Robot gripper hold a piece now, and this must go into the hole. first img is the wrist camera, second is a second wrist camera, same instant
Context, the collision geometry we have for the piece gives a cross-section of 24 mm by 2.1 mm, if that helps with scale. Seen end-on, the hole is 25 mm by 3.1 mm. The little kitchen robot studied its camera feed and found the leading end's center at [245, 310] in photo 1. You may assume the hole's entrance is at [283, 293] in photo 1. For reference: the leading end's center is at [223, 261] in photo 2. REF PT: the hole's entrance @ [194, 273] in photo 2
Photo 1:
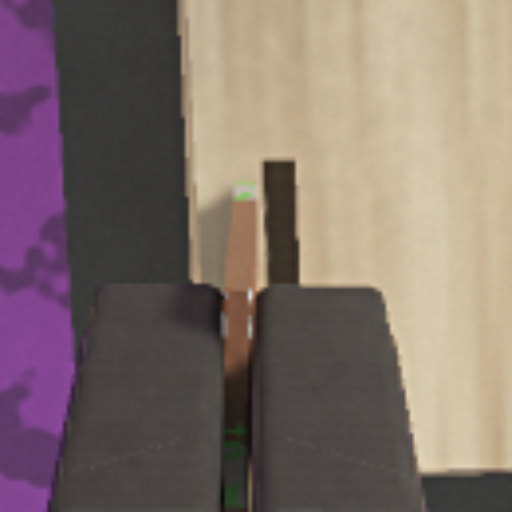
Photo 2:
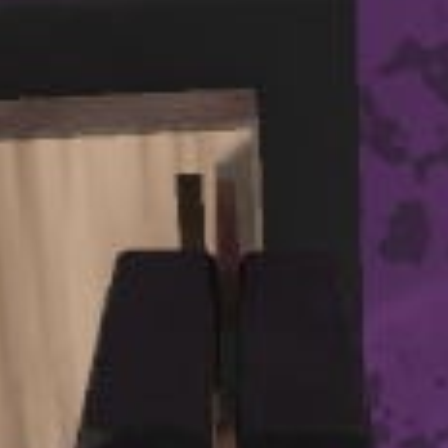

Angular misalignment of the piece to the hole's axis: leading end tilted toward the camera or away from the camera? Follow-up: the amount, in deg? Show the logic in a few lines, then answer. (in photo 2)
If it were straight, the piece would be seen about 22° from end-on
It's seen about 22° from end-on
Its tail end leans 22 - 22 = 0°
So: 0 degrees

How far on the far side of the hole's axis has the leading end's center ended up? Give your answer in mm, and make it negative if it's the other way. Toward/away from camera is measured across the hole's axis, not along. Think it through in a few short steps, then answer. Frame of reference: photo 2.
Photo 2: leading end at [223, 261], hole at [194, 273]
Photo 1: leading end at [245, 310], hole at [283, 293]
Let g be the gap along the axis, d the offset away from photo 2's camera, and s the offset to the right in photo 2
s ≈ 3.5 mm
In photo 2 it looks -1.4 mm out along the axis: 0.38 g + 0.92 d - 0.02 s = -1.4
In photo 1 it looks 1.7 mm out along the axis: 0.3 g - 0.95 d + 0.05 s = 1.7
Solving: g = 0.2 mm, d = -1.5 mm
So: -1.5

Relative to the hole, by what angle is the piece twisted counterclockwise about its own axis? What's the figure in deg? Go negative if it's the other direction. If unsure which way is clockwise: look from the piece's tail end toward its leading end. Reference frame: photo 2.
-3
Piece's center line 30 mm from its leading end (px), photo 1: [236, 429]
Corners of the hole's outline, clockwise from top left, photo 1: [260, 160], [295, 159], [305, 423], [271, 424]
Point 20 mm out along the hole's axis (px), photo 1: [280, 366]
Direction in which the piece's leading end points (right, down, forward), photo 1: [0.00, -0.21, 0.98]
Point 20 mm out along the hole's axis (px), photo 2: [194, 345]
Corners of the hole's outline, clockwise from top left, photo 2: [175, 174], [202, 172], [211, 369], [186, 371]
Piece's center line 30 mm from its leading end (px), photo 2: [227, 372]
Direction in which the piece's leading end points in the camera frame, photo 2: [-0.04, -0.29, 0.96]
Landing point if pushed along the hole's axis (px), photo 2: [223, 260]
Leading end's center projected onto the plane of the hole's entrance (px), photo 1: [245, 310]

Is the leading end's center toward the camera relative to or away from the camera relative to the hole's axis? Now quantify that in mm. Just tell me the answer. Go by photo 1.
Away, 1.8 mm

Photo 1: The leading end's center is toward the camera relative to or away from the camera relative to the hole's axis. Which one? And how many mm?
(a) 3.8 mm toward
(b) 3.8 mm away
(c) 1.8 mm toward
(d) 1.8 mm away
d
